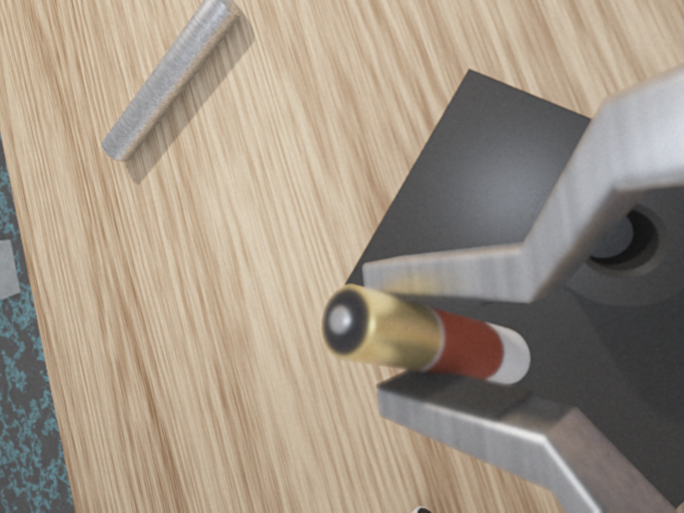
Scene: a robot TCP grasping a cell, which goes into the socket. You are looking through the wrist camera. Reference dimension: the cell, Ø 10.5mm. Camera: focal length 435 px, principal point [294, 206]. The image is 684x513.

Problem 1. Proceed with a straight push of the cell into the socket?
Not yet. Swing the cell's tail end 25° right and 18° down in the image, pivoting on its leading end. Move the cell 19 mm right and 23 mm up in the image. Then guide it straight in.
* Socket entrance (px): [619, 239]
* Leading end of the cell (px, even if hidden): [503, 355]
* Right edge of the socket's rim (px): [660, 240]
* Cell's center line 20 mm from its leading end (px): [443, 342]
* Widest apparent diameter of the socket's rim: 80 px
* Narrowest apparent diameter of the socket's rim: 64 px
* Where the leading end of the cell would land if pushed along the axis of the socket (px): [504, 348]
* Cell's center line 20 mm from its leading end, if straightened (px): [496, 394]
